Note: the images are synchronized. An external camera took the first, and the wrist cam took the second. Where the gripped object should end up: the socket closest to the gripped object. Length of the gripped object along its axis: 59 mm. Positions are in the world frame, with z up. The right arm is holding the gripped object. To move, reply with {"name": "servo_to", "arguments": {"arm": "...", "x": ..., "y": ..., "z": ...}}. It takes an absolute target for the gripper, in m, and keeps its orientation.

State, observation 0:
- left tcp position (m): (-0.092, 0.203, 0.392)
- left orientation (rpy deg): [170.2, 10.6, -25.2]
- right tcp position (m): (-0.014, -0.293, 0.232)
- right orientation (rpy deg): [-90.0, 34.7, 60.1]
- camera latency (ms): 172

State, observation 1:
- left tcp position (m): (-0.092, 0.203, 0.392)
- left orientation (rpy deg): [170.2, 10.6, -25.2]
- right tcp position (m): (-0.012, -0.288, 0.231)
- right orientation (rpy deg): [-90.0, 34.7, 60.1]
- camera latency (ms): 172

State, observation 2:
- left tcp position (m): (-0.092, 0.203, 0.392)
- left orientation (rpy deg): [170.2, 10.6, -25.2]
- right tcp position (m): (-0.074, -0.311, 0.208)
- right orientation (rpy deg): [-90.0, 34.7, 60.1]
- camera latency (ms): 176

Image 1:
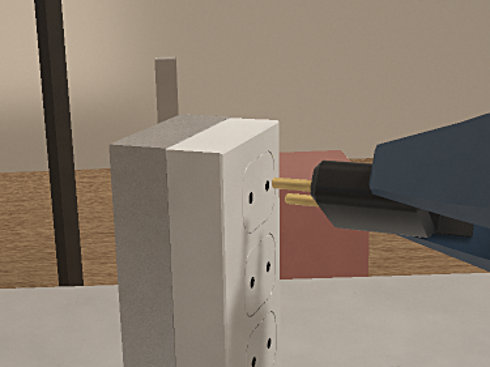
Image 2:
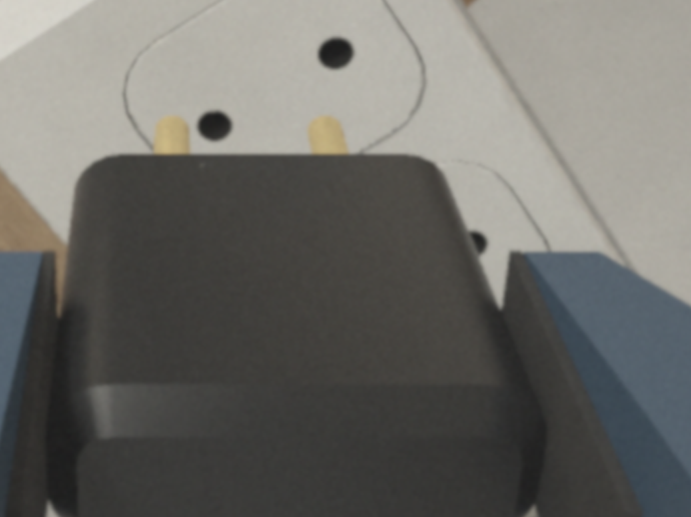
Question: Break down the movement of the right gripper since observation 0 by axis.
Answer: (-0.060, -0.018, -0.024)

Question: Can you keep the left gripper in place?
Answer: {"name": "servo_to", "arguments": {"arm": "left", "x": -0.092, "y": 0.203, "z": 0.392}}

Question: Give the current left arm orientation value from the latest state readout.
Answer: [170.2, 10.6, -25.2]
